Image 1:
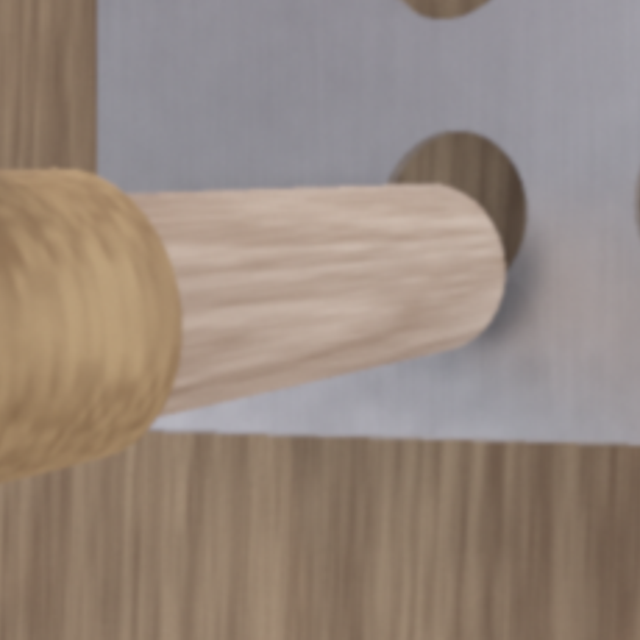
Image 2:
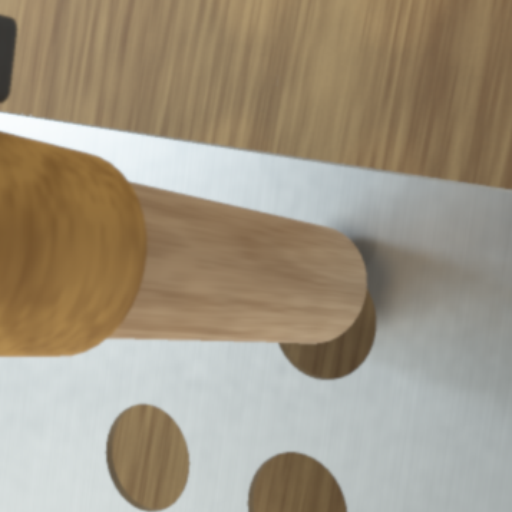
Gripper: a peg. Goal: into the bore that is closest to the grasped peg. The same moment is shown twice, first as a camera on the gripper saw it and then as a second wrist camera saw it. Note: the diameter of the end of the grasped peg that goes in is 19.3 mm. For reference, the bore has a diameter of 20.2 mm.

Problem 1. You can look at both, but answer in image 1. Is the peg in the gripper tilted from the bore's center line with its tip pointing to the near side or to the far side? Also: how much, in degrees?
far side, 1.3°
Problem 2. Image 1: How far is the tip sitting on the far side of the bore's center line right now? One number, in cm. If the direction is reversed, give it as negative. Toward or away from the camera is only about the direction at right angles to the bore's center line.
-0.10
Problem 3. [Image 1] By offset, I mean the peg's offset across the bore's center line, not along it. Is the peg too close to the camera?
Yes.
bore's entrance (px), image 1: (451, 215)
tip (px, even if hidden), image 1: (436, 267)
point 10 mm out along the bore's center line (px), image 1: (407, 208)
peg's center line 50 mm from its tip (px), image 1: (146, 305)
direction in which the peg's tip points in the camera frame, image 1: [0.48, -0.12, 0.87]
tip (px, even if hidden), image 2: (318, 284)
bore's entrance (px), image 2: (323, 320)
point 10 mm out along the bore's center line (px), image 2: (292, 325)
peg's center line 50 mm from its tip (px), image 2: (118, 259)
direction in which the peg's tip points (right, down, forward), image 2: [0.48, 0.12, 0.87]
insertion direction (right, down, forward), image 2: [0.49, 0.00, 0.87]
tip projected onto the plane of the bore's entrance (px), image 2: (328, 283)
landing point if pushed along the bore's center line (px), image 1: (451, 269)
